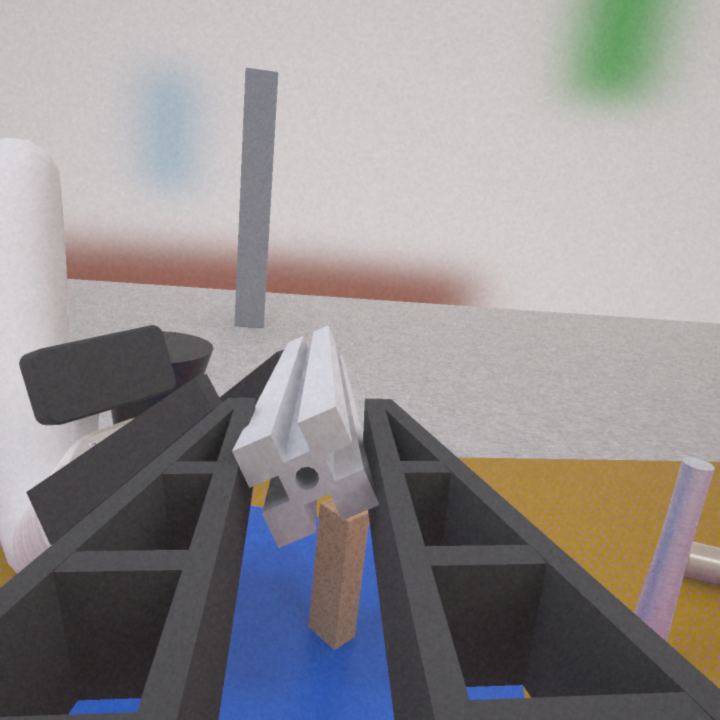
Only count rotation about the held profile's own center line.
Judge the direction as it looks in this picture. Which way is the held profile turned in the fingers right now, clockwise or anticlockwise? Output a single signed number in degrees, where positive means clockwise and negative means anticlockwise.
-24
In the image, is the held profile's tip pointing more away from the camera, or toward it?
away
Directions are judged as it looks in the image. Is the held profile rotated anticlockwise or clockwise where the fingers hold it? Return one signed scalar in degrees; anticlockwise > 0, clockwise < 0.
24
